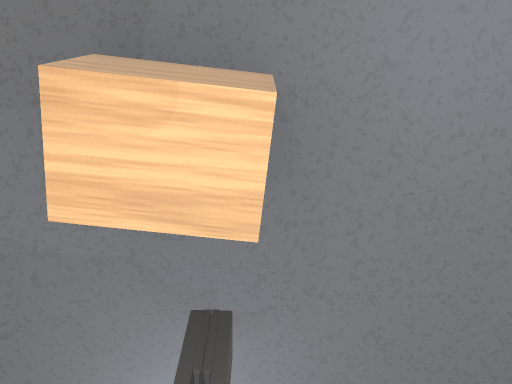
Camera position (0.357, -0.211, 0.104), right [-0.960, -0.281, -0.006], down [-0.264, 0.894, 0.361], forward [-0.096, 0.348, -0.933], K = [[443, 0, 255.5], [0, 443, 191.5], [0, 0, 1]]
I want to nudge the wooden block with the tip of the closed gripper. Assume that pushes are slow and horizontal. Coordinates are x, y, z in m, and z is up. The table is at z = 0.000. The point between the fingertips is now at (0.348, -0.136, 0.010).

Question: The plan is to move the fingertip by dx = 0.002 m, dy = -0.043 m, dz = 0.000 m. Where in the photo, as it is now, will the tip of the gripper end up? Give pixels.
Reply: (250, 181)

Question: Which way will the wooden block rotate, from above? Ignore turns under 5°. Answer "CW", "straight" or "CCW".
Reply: CCW
